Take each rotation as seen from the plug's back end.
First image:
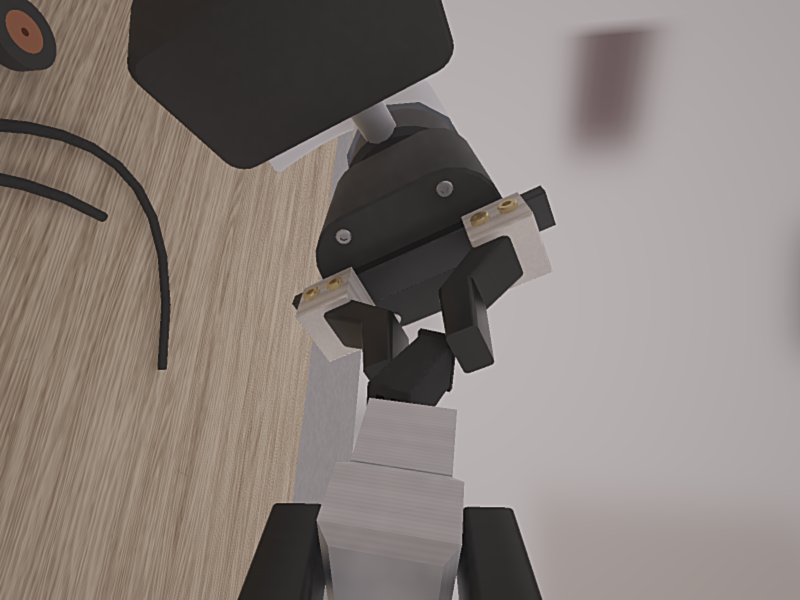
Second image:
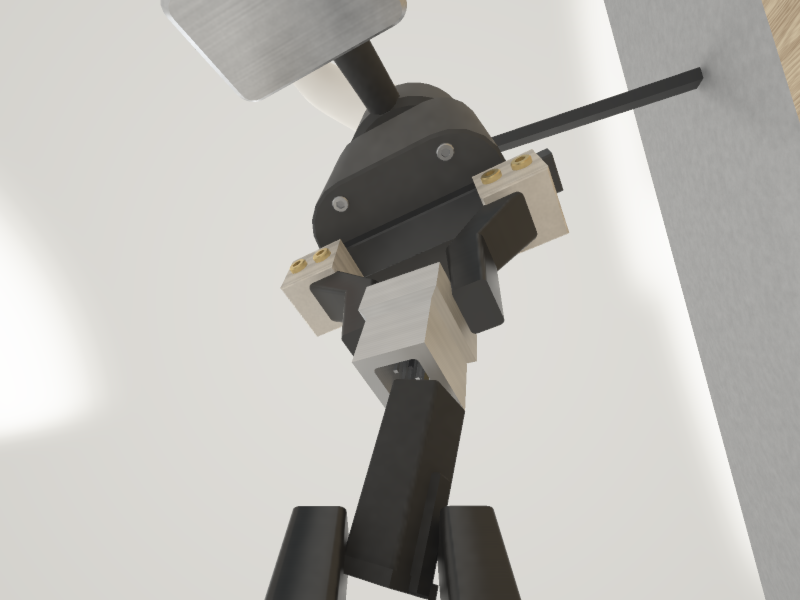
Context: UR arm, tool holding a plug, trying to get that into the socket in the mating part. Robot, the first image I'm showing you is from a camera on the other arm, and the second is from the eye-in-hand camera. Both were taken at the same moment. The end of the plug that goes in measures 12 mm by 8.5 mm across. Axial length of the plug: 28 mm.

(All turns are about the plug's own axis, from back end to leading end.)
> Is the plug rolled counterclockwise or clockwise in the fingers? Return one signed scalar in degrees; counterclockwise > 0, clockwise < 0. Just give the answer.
30
